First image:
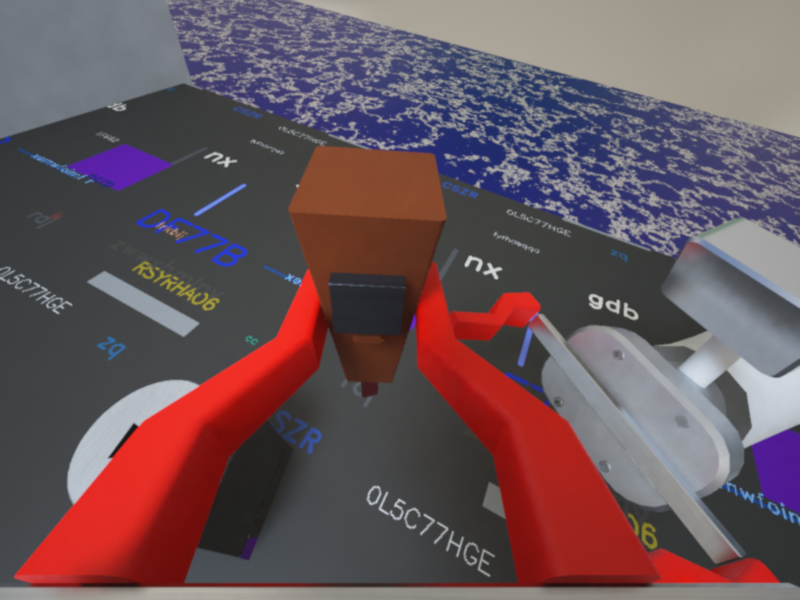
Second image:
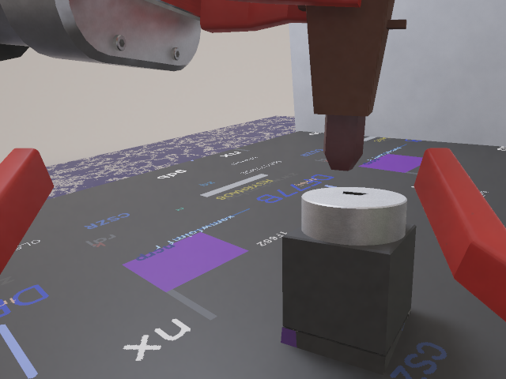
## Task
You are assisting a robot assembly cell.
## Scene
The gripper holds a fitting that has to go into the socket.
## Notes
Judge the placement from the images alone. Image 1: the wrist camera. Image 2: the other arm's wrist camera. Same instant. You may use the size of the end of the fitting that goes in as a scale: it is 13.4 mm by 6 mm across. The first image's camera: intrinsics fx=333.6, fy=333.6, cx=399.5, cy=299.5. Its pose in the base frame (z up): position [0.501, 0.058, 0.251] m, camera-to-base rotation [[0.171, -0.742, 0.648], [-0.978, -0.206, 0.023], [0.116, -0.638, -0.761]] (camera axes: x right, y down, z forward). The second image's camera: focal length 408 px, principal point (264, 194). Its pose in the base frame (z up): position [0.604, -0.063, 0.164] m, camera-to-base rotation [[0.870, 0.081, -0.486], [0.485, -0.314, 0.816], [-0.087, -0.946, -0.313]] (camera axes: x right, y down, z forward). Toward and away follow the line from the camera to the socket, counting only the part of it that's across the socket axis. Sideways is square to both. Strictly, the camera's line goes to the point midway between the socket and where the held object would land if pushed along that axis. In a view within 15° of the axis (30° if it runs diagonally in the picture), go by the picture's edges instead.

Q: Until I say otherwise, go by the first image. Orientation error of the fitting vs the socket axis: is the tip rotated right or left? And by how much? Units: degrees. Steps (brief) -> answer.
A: Tip at (370, 388)
50 mm back along its center line: (371, 300)
If it were straight, that would be at (354, 306)
The difference has a component of 16.0 px right
At about 3.16 px/mm, that's 16.0 / 3.16 = 5.1 mm
Its back end leans asin(5.1 / 50) = 6° that way, so its tip points left
Final answer: left, 6°
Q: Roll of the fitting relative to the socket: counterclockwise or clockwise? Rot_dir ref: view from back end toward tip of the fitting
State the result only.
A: counterclockwise
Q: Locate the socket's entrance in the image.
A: (128, 441)
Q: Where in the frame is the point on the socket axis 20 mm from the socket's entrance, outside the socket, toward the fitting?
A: (97, 424)
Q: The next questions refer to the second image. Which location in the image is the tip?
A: (340, 169)
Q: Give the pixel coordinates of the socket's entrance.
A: (353, 193)
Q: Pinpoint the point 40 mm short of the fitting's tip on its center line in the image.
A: (348, 43)
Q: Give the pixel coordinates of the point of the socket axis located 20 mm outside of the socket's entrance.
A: (354, 160)
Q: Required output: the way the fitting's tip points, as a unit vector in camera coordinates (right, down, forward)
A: [-0.01, 0.96, 0.30]
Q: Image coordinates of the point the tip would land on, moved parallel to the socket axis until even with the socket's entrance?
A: (338, 253)
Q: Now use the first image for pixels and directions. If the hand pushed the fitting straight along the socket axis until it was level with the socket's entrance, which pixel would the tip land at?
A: (376, 418)
